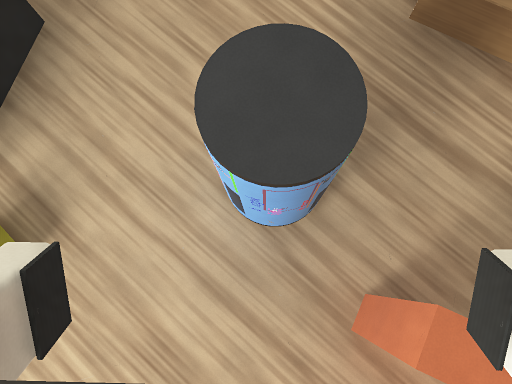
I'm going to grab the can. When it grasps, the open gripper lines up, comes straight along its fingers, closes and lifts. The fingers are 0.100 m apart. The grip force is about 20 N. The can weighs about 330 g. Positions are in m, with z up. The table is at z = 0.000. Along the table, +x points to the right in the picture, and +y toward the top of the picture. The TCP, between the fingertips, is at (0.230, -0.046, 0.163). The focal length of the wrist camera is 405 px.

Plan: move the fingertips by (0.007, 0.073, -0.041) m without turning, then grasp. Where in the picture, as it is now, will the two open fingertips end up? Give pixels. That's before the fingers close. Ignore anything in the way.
(154, 87) and (416, 88)

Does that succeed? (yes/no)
yes
